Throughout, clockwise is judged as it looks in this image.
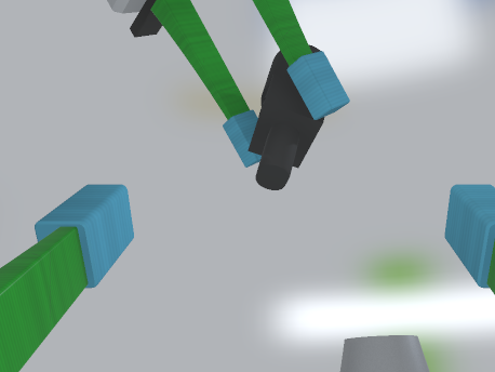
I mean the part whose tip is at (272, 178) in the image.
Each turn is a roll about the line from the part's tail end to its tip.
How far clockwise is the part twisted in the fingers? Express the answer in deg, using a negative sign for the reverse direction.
-22
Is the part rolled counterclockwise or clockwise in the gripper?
Counterclockwise
